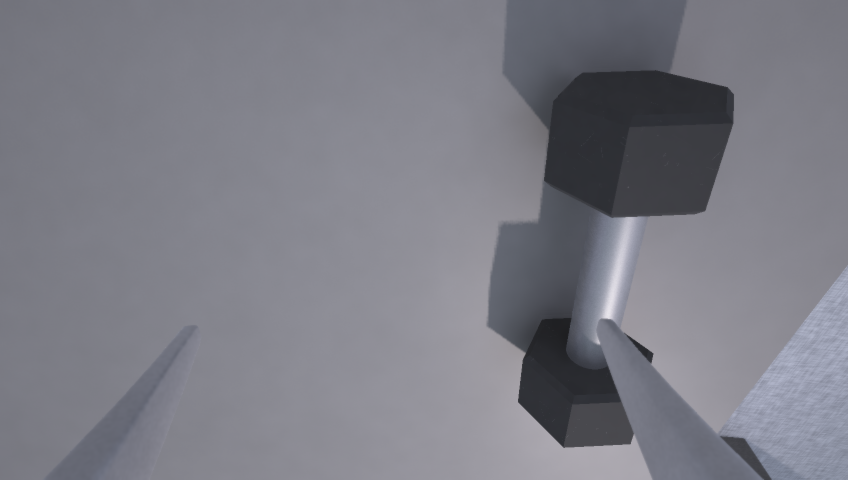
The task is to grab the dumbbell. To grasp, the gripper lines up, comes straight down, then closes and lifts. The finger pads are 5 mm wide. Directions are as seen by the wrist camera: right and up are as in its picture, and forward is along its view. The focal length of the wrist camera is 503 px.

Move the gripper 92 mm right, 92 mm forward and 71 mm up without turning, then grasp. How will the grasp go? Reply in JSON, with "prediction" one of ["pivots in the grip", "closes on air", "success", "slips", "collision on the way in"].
{"prediction": "pivots in the grip"}

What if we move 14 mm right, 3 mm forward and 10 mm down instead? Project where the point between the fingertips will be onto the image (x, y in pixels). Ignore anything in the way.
(464, 371)

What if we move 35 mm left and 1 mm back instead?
(239, 329)
